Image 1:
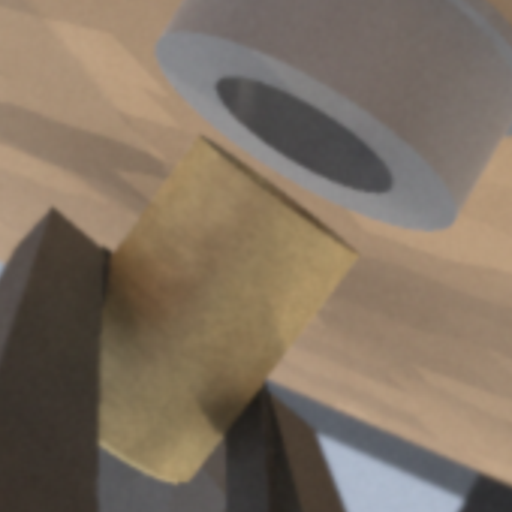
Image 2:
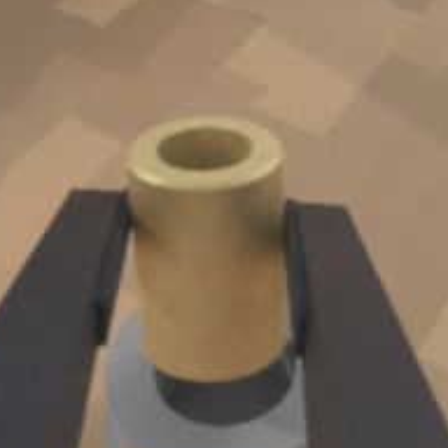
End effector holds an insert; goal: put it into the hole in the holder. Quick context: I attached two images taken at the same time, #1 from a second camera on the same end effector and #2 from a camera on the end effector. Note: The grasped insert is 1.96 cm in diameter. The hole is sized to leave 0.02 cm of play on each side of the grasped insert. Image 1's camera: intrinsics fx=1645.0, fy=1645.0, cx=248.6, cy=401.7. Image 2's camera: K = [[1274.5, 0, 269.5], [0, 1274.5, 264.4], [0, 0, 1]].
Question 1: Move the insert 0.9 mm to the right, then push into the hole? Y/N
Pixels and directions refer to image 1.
No. That move goes the wrong way. Swing the insert's rear end 6° to the right and 17° nearer to the camera, pivoting on its leading end. Move the insert 0.9 mm to the left. Then push it straight in.
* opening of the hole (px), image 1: (304, 136)
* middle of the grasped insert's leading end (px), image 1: (279, 194)
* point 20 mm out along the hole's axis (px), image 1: (200, 310)
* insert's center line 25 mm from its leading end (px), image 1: (130, 396)
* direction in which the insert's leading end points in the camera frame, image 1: [0.60, -0.79, -0.16]
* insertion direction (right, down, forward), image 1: [0.50, -0.86, 0.13]
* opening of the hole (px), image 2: (224, 366)
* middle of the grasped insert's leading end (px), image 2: (214, 338)
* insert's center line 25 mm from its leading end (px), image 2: (205, 174)
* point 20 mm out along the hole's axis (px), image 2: (212, 273)
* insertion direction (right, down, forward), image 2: [0.05, 0.65, 0.76]
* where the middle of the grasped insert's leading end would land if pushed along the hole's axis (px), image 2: (217, 364)
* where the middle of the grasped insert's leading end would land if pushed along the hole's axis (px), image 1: (311, 142)

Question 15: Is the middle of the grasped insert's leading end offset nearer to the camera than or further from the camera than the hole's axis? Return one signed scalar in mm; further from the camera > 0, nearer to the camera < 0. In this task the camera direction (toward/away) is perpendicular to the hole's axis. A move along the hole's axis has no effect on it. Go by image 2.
0.4
